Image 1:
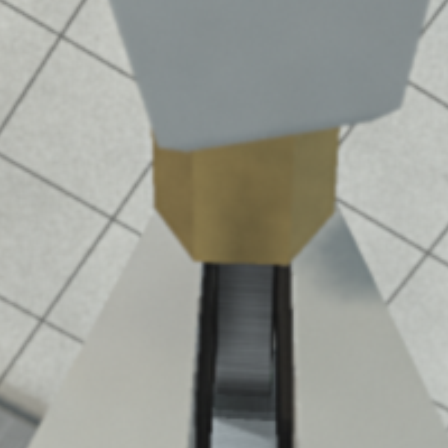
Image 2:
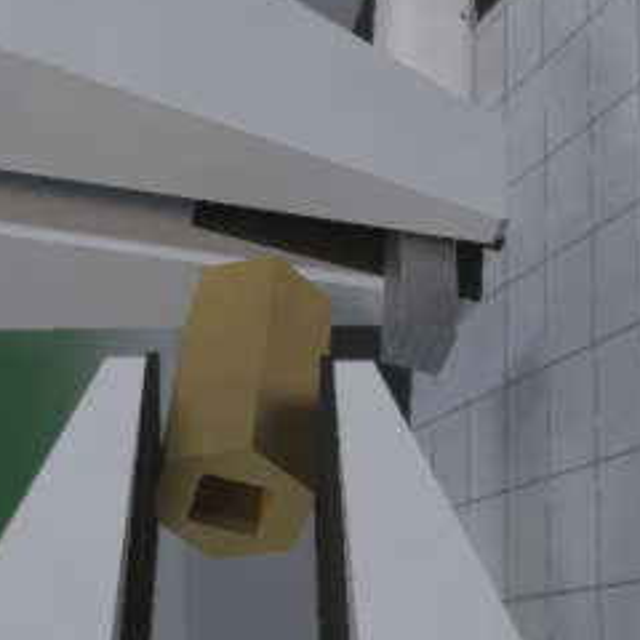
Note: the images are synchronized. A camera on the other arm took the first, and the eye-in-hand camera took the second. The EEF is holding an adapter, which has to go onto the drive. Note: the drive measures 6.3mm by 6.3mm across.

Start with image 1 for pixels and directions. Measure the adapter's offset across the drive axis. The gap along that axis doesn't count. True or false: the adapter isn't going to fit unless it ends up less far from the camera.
False
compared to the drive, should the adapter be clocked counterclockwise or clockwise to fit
clockwise
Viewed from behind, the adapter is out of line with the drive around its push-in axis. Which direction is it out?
Counterclockwise
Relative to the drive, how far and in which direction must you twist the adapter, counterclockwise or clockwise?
Twist it 2.2° clockwise.
